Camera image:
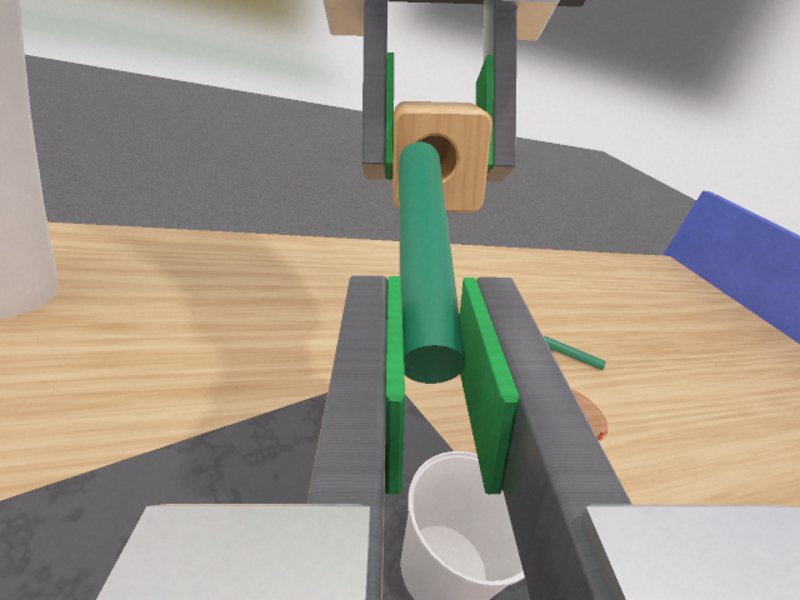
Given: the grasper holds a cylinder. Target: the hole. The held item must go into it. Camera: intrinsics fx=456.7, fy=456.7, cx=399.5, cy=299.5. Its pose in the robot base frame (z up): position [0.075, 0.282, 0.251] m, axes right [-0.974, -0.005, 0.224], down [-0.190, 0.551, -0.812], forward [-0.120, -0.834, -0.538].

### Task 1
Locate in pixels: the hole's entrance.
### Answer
(434, 159)

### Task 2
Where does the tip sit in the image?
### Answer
(419, 161)

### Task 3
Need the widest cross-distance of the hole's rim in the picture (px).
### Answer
47 px

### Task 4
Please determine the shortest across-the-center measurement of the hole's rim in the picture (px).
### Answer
45 px

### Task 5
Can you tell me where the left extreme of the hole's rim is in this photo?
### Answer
(411, 159)

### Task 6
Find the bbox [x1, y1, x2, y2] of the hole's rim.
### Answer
[411, 135, 457, 182]

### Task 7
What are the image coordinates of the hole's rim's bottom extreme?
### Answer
(433, 182)

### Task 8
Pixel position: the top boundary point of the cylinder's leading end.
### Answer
(419, 142)

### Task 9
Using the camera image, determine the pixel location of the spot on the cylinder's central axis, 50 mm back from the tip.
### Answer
(429, 310)

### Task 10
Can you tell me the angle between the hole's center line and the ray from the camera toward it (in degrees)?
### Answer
13°

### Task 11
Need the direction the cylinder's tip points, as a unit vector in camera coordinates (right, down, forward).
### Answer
[0.00, -0.72, 0.69]

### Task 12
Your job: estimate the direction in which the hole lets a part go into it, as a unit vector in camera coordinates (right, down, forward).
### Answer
[-0.01, -0.48, 0.88]

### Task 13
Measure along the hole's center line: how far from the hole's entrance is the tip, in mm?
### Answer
Can't tell exactly when looking along the axis: about 0 to 8 mm. A look from the side would help.

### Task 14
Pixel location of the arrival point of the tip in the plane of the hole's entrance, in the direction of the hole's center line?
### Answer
(418, 159)

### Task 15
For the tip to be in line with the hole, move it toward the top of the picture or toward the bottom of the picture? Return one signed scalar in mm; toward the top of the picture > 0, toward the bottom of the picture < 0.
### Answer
-0.2

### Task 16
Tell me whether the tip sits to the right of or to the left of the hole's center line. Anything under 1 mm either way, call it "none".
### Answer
left

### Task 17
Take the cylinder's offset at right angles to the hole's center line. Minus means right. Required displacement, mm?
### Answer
-3.9 mm

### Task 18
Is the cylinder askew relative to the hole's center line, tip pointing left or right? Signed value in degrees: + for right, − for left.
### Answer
1

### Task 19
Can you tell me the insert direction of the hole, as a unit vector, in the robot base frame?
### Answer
[0.00, -1.00, -0.09]

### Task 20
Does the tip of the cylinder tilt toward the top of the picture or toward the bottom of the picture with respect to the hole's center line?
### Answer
up

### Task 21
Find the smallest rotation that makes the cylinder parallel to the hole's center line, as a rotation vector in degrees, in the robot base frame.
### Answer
[17, 0, -3]

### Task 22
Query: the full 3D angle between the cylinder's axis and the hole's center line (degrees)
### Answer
18°
